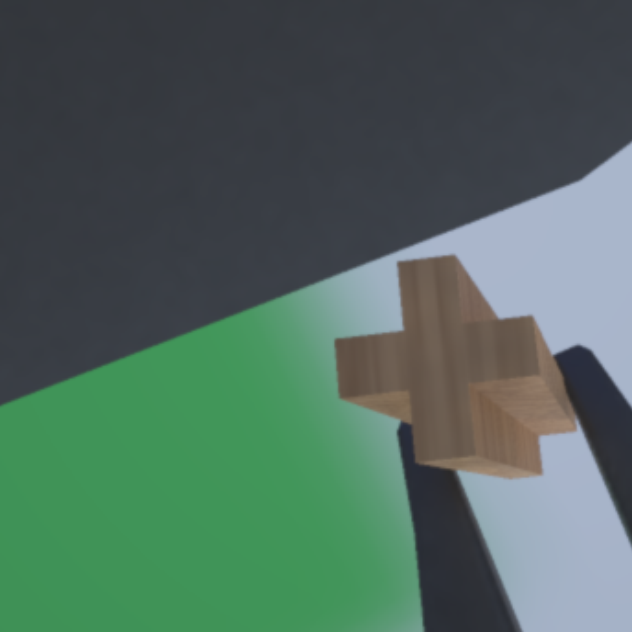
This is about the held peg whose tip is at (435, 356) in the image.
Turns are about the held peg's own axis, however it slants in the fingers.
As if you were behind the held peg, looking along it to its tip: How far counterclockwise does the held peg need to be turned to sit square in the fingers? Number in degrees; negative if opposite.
-17
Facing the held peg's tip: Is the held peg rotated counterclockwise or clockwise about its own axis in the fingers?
Clockwise
